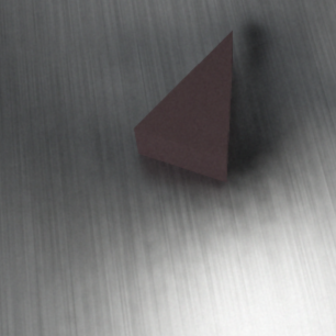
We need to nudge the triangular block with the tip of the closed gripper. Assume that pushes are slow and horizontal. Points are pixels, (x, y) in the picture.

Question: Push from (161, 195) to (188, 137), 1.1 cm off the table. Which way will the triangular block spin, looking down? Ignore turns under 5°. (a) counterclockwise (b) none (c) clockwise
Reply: b
